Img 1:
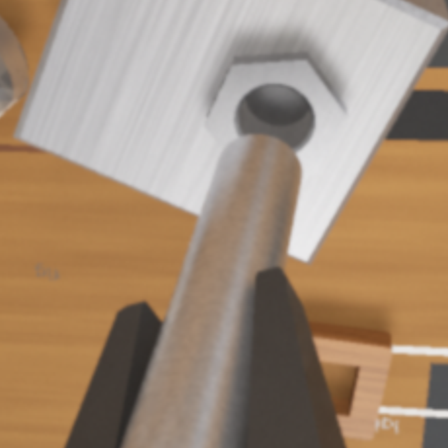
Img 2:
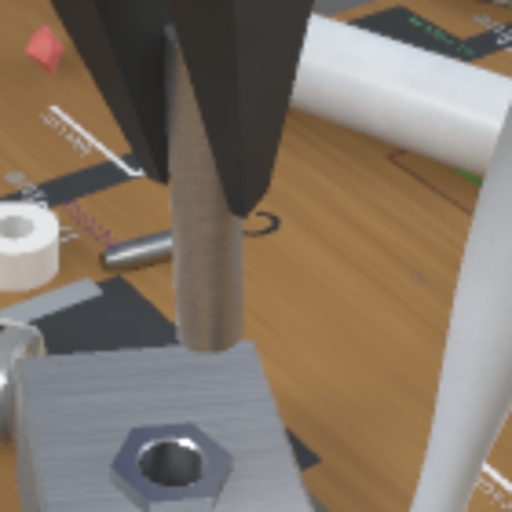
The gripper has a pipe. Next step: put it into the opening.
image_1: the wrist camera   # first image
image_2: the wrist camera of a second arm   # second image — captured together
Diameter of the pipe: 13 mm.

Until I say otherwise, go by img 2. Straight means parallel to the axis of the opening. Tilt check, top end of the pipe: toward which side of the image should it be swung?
Right
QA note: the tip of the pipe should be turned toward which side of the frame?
Left
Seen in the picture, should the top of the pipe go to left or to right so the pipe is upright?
right
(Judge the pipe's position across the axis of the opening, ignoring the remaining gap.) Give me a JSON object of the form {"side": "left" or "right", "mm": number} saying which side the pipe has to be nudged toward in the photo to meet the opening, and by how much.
{"side": "left", "mm": 5}
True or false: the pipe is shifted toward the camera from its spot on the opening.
False
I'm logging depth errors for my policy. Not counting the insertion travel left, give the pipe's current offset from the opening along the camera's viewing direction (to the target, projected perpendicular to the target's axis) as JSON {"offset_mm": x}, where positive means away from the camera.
{"offset_mm": 4}
